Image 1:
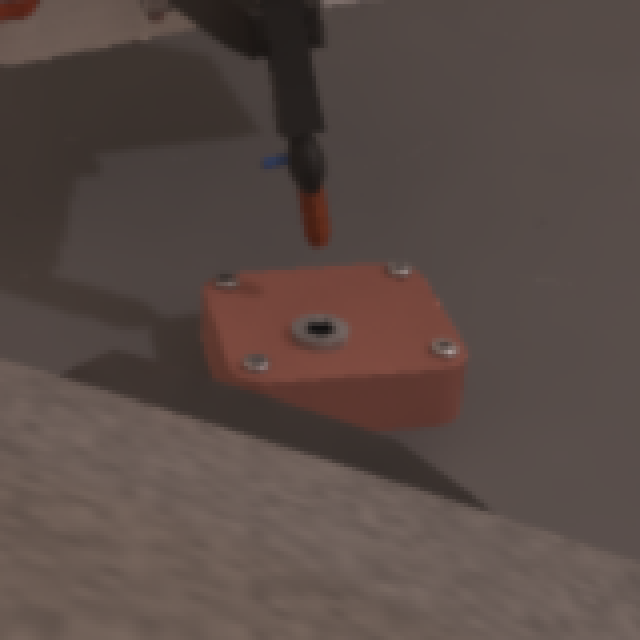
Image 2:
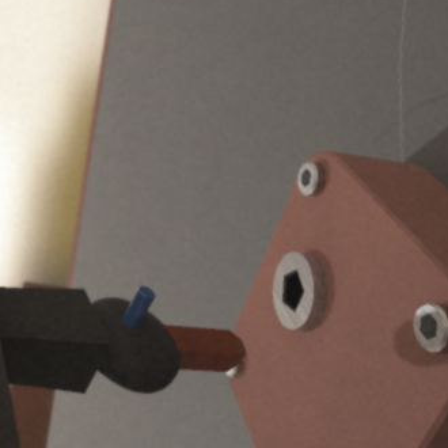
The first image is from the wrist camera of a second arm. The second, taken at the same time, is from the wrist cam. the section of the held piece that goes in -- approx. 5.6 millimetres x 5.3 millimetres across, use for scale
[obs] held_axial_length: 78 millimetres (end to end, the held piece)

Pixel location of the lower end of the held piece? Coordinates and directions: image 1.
[319, 245]
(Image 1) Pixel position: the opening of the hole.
[320, 328]
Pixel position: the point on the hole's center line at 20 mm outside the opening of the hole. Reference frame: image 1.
[324, 240]
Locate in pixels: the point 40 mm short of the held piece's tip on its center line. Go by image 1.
[288, 54]
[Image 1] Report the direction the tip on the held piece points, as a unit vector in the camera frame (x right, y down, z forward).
[0.20, 0.88, 0.44]
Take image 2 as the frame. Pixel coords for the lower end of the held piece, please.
[238, 350]
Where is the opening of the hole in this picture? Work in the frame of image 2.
[292, 290]
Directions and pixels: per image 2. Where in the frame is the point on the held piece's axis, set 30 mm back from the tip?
[43, 336]
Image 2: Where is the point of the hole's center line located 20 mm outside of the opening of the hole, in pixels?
[165, 270]
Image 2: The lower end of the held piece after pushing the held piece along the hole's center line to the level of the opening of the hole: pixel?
[323, 363]
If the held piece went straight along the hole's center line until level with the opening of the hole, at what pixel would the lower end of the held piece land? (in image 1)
[316, 296]
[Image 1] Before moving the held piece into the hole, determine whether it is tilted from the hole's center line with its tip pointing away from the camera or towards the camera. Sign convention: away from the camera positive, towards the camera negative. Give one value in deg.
-12
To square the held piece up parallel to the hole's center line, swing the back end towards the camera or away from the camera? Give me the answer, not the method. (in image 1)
towards
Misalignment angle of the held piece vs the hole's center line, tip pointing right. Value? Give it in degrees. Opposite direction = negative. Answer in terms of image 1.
+11
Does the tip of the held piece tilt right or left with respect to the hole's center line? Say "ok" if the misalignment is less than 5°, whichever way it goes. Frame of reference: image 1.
right
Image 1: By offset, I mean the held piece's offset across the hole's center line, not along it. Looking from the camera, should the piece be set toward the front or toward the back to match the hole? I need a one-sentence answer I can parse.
It should be set toward the front.
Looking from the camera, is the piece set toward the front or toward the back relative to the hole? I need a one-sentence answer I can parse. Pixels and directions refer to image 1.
It is set toward the back.
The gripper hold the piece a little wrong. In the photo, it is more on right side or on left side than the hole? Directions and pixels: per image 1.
Left side
